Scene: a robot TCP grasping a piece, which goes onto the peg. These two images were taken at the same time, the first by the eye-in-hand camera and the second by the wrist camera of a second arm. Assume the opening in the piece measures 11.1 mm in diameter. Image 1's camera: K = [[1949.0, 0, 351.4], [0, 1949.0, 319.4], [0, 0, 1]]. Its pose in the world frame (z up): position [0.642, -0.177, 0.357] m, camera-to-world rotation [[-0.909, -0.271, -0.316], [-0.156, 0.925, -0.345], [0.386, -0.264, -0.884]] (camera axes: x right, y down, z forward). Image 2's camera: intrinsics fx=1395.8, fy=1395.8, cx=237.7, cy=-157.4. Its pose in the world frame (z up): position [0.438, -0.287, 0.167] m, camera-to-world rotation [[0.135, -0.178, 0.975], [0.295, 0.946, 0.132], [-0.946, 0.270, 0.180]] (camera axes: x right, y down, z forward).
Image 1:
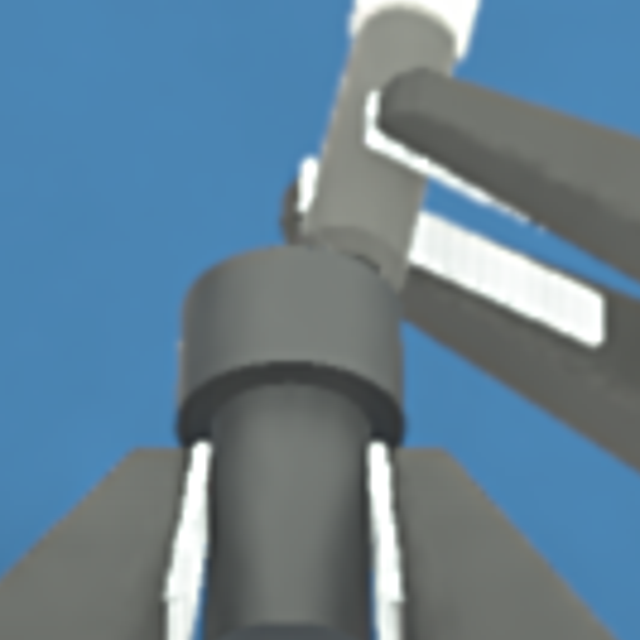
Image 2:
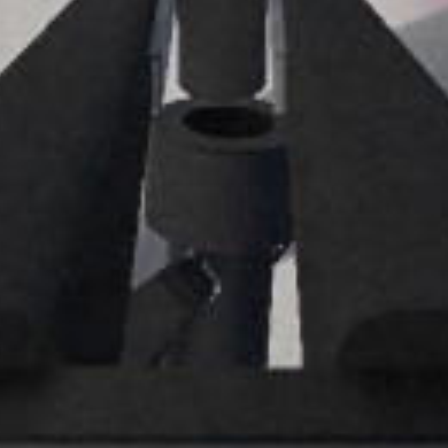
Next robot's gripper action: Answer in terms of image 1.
Swing the piece's tail end 11° to the left, pivoting on its leading end. Shift the piece 0.0038 m to the right and 0.0008 m away from the viewer. Then guide it straight on.
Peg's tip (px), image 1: (346, 279)
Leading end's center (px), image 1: (291, 314)
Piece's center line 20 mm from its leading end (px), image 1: (289, 511)
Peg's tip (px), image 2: (222, 91)
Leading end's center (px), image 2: (228, 121)
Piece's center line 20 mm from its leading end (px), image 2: (219, 278)
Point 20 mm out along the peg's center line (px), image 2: (223, 236)
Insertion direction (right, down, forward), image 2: [0.00, -0.94, -0.35]
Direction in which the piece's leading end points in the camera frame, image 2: [0.05, -0.99, -0.16]
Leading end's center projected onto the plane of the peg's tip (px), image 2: (228, 74)
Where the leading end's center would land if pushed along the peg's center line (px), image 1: (306, 262)
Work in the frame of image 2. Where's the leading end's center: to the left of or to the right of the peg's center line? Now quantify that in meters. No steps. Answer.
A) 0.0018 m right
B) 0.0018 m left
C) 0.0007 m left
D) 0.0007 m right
D
